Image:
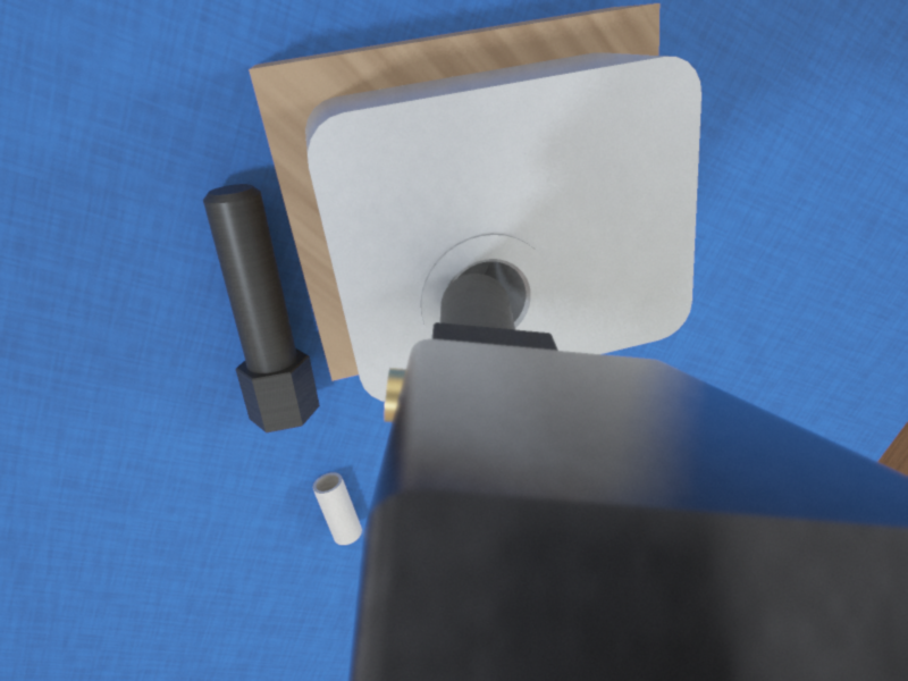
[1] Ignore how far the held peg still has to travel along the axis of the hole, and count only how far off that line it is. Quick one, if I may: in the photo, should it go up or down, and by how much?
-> Down, 0.9 mm
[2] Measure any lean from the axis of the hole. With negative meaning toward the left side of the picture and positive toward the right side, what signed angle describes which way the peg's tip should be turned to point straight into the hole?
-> -12.8°
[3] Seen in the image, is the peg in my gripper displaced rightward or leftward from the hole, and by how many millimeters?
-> Leftward, 4.5 mm
